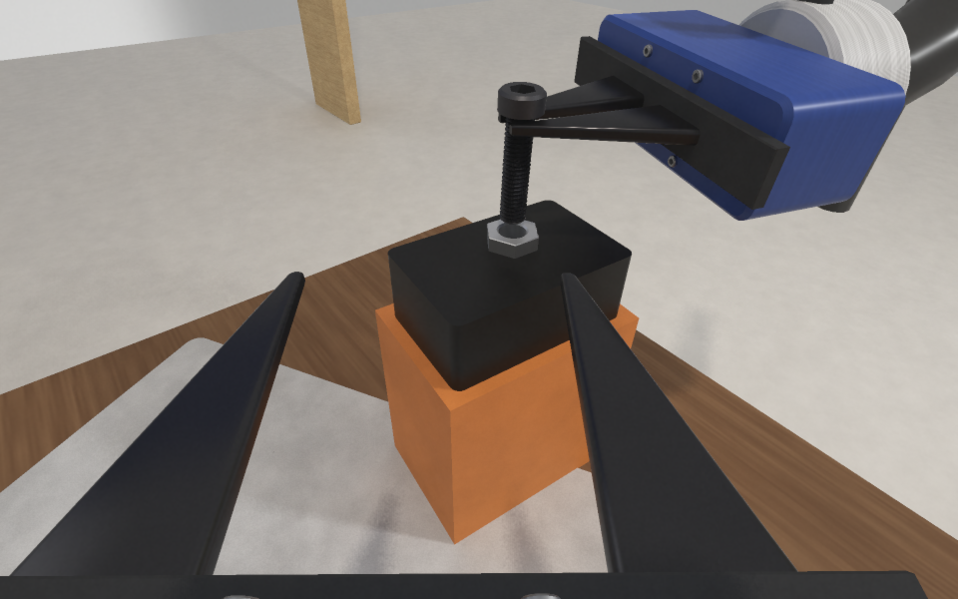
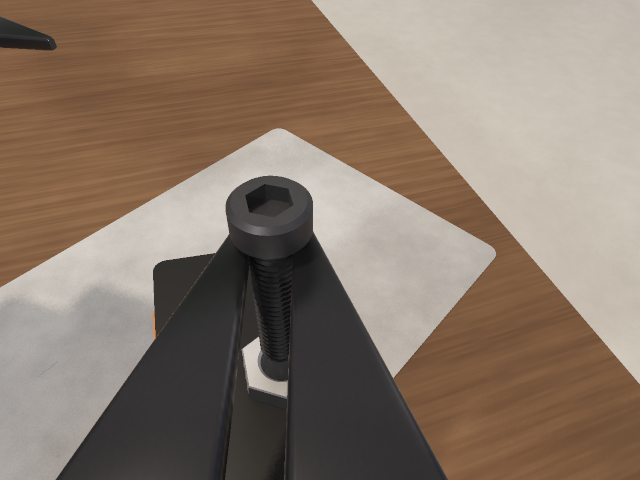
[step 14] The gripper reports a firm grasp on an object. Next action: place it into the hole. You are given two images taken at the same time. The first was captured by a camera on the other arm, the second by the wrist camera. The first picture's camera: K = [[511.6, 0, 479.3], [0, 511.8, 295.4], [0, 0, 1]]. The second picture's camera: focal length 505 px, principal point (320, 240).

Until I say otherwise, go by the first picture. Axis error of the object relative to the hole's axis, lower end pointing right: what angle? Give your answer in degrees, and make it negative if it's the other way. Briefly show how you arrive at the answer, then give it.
Lower end at (512, 217)
50 mm back along its center line: (521, 107)
If it were straight, that would be at (519, 105)
The difference has a component of 1.8 px right
At about 2.57 px/mm, that's 1.8 / 2.57 = 0.7 mm
Its top leans asin(0.7 / 50) = 1° that way, so its lower end points left
Final answer: -1
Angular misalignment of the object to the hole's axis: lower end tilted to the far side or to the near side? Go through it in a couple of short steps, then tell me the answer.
Lower end at (512, 217)
50 mm back along its center line: (521, 107)
If it were straight, that would be at (519, 105)
The difference has a component of 1.6 px to the near side
At about 0.85 px/mm, that's 1.6 / 0.85 = 1.9 mm
Its top leans asin(1.9 / 50) = 2° that way, so its lower end points to the far side
Final answer: far side
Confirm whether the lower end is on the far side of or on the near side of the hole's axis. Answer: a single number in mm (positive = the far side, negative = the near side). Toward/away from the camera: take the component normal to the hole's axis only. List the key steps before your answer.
The first picture: lower end at (512, 217), hole at (512, 229)
The second picture: lower end at (280, 345), hole at (282, 359)
Let g be the gap along the axis, d the offset away from the first picture's camera, and s the offset to the right in the first picture
s ≈ -0.4 mm
In the first picture it looks 5.5 mm out along the axis: 0.86 g + 0.52 d = 5.5
In the second picture it looks -0.5 mm across the axis (right is positive): 0.9 d - 0.44 s = -0.5
Solving: g = 6.8 mm, d = -0.8 mm
Final answer: -0.8
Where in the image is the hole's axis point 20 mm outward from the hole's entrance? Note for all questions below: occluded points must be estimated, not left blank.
(515, 190)
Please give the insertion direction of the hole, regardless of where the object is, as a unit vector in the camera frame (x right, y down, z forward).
[-0.02, 0.78, 0.62]
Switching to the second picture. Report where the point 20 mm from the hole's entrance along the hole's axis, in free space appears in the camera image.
(282, 321)
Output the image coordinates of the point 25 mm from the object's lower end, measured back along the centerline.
(276, 293)
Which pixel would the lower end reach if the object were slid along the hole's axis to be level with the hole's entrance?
(280, 357)
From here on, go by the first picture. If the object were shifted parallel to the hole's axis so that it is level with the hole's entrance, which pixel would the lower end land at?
(511, 230)
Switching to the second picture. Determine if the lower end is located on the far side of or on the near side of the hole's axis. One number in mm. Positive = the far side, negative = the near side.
+0.7
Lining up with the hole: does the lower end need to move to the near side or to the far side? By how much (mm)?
0.7 mm to the near side
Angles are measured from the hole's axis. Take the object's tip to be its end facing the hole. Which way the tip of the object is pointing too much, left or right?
It points too much to the right.
